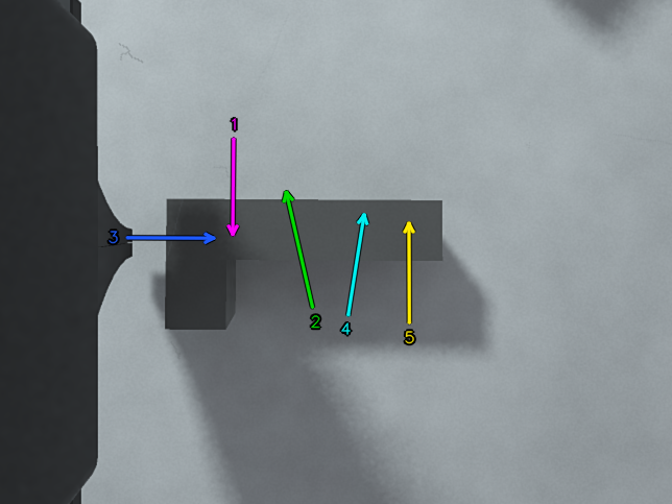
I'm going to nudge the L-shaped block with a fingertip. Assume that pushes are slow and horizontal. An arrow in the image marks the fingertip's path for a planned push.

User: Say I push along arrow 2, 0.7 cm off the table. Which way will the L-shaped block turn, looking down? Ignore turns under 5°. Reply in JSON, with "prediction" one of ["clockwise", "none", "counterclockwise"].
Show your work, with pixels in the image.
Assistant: The push goes from (312, 307) to (286, 192).
In the image, it goes mostly up.
The center of mass is at (282, 241).
The push's line passes right of the center of mass.
Pushing up, right of the center of mass, turns it counterclockwise.
Answer: {"prediction": "counterclockwise"}
